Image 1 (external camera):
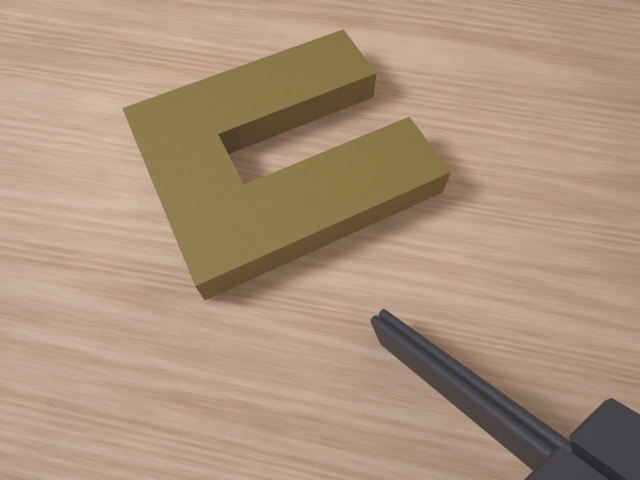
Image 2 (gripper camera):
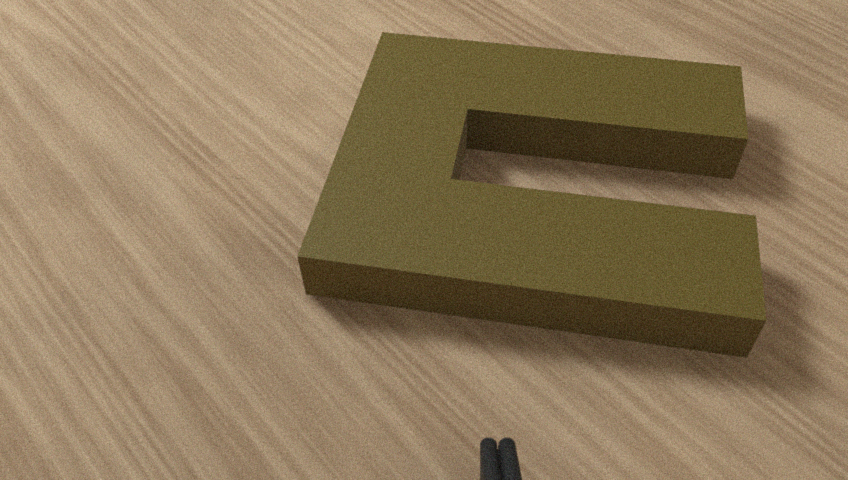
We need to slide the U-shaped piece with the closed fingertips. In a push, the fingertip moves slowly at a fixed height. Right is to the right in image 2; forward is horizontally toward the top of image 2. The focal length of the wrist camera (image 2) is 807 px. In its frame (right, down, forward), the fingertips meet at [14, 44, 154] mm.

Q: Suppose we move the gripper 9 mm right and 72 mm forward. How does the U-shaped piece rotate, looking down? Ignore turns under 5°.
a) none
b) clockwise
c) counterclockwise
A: a

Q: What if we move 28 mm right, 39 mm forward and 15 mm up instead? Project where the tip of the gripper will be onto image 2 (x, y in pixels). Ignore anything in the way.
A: [624, 259]

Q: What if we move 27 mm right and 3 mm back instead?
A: [638, 479]

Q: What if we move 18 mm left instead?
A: [404, 469]

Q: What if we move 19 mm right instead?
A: [597, 467]
